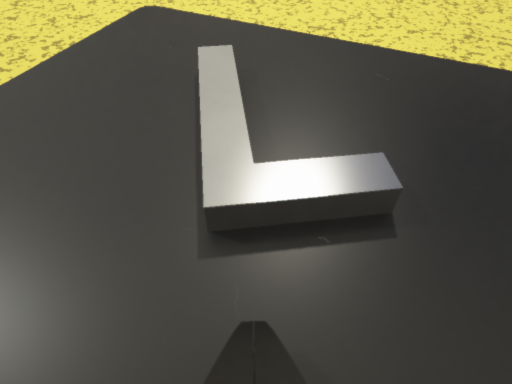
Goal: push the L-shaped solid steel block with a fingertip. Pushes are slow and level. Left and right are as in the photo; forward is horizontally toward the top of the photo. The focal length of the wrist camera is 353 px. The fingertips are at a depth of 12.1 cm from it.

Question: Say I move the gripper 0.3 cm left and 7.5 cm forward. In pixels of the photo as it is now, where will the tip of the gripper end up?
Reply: (247, 183)

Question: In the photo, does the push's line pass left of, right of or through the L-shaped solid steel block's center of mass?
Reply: Through it

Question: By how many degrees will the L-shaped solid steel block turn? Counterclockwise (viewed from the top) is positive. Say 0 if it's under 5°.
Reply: 0
